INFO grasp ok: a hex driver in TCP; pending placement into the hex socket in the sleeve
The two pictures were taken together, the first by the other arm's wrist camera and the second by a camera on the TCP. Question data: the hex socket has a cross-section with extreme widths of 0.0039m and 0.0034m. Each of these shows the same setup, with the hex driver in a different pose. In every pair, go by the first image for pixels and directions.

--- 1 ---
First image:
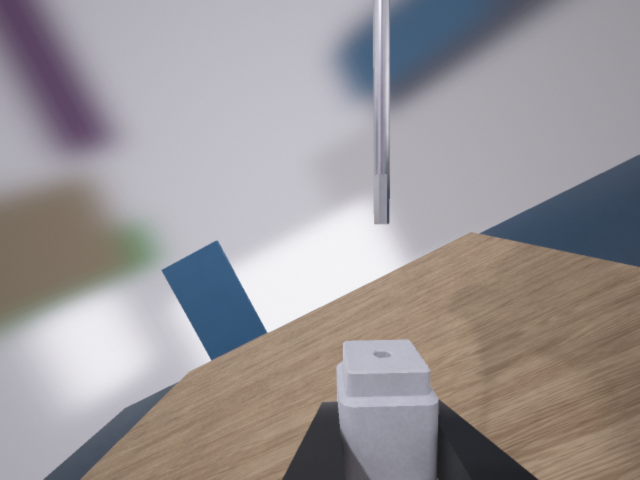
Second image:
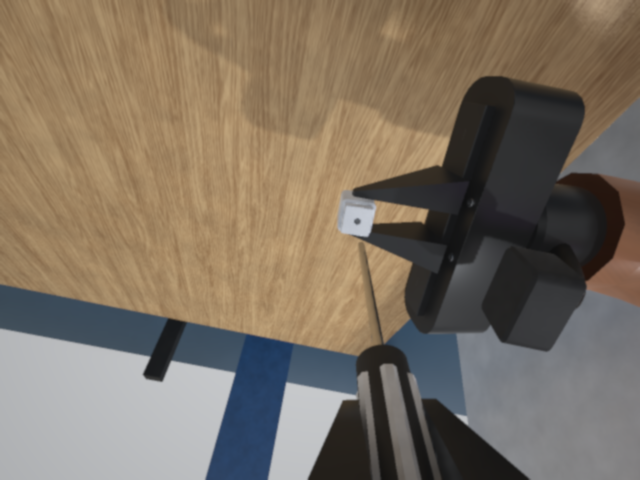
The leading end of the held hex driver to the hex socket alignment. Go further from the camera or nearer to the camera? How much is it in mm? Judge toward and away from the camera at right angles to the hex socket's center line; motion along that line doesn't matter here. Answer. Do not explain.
0.1 mm nearer

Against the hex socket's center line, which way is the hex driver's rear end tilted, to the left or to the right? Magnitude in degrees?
0°

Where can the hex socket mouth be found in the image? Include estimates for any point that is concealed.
[382, 353]

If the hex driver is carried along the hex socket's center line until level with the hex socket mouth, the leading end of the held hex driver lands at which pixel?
[381, 353]

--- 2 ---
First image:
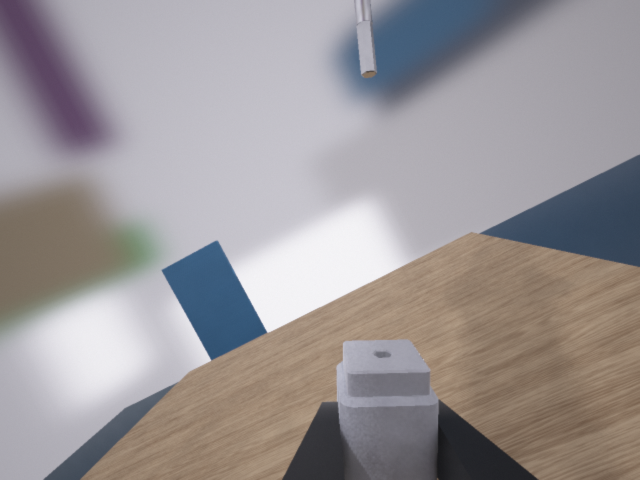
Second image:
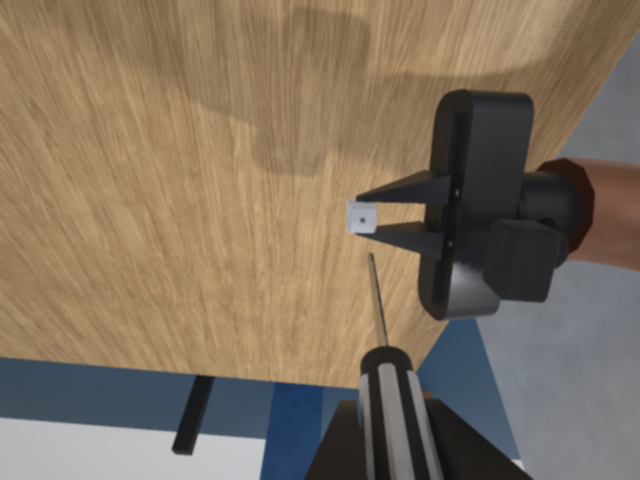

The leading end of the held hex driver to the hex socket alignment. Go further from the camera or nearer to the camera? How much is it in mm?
2.0 mm nearer

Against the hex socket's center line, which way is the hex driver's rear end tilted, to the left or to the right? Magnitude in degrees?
5° left

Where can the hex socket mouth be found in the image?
[382, 353]

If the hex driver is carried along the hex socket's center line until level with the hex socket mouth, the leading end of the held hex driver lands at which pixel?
[370, 349]

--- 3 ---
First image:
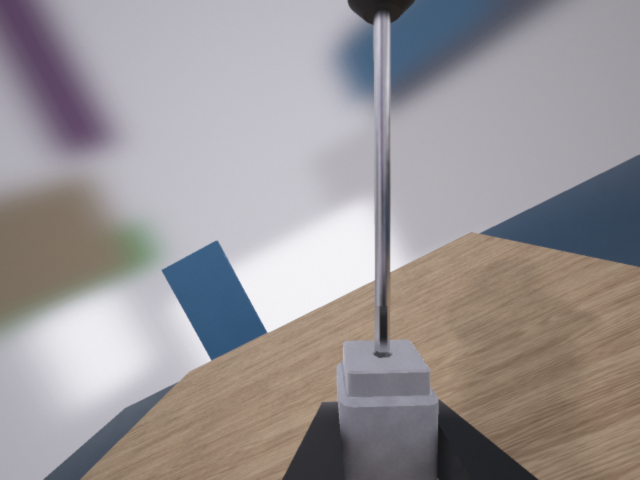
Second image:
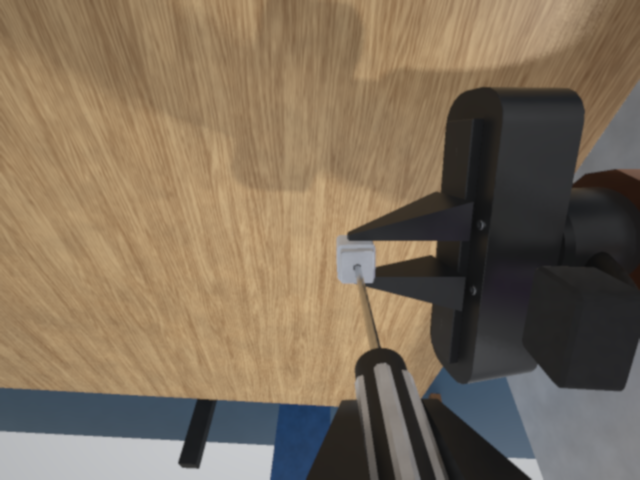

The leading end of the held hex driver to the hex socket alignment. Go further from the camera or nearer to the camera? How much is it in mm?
0.0 mm

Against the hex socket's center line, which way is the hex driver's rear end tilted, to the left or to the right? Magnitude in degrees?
0°

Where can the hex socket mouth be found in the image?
[382, 353]

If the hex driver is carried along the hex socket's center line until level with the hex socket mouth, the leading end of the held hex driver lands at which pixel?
[382, 353]
